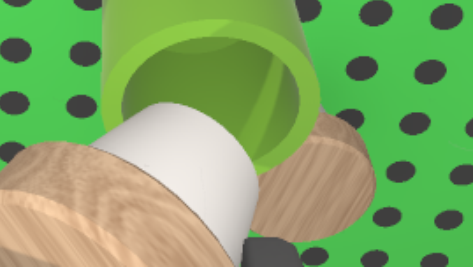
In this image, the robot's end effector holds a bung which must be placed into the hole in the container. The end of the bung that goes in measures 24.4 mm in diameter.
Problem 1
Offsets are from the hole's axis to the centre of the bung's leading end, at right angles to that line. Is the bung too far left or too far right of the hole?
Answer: left

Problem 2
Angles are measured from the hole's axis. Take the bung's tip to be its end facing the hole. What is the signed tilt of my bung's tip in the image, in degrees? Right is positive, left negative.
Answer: 33°

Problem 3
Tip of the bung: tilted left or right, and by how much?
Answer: Right by 33°
